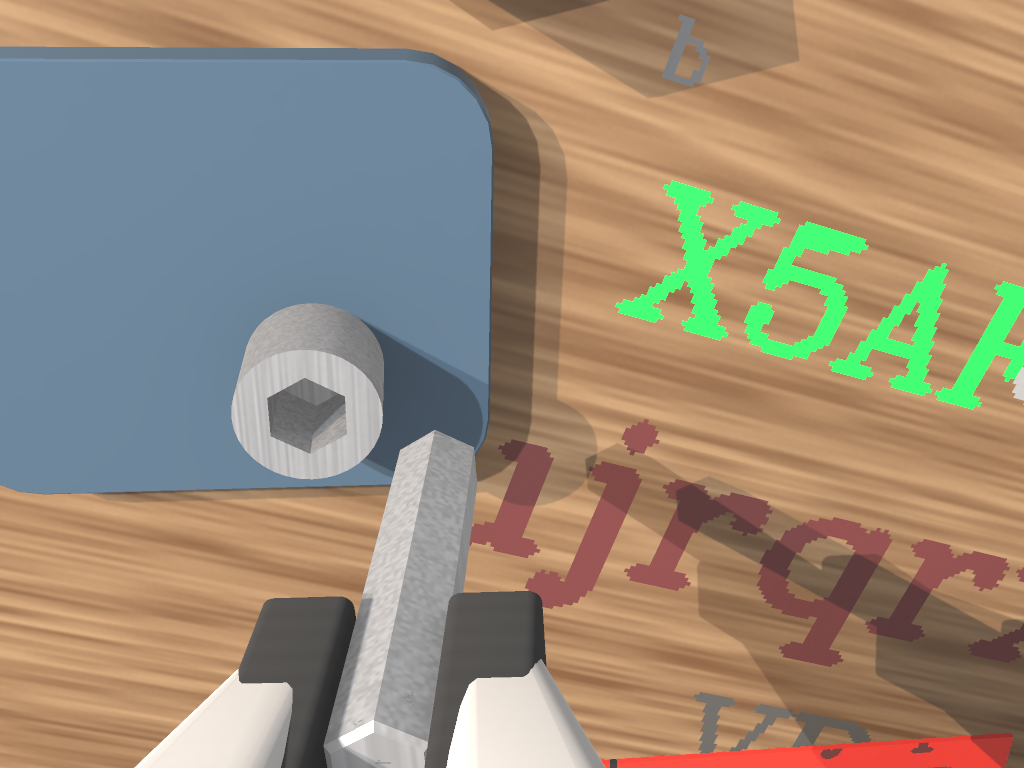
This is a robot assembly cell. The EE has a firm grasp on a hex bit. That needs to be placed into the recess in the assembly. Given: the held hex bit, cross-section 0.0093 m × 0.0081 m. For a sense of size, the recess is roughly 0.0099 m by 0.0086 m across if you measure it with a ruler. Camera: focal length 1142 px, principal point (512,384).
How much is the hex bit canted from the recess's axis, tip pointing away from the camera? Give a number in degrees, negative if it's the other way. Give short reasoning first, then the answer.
Tip at (439,464)
30 mm back along its center line: (405,639)
If it were straight, that would be at (449,650)
The difference has a component of 8.3 px closer to the camera
At about 8.91 px/mm, that's 8.3 / 8.91 = 0.9 mm
Its rear end leans asin(0.9 / 30) = 2° that way, so its tip points farther from the camera
Answer: 2

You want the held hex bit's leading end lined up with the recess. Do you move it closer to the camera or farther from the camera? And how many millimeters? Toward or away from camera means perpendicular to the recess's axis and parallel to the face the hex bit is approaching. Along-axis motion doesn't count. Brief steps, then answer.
Tip at (439,464), recess at (307,416)
Gap along the axis ≈ 6.1 mm
Pushed straight in, it lands at (437,435)
Its miss has a component of 14.4 px farther from the camera
Scale that way ≈ 7.58 px/mm
Offset = 14.4 / 7.58 = 1.9 mm
Answer: 1.9 mm closer

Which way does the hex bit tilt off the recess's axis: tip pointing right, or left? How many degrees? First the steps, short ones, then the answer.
Tip at (439,464)
30 mm back along its center line: (405,639)
If it were straight, that would be at (449,650)
The difference has a component of 44.2 px left
At about 11.54 px/mm, that's 44.2 / 11.54 = 3.8 mm
Its rear end leans asin(3.8 / 30) = 7° that way, so its tip points right
Answer: 7° right

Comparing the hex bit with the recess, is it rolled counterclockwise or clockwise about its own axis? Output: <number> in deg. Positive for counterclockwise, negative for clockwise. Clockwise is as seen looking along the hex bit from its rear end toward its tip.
5
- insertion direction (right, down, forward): [-0.08, -0.48, 0.87]
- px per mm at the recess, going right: 9.0
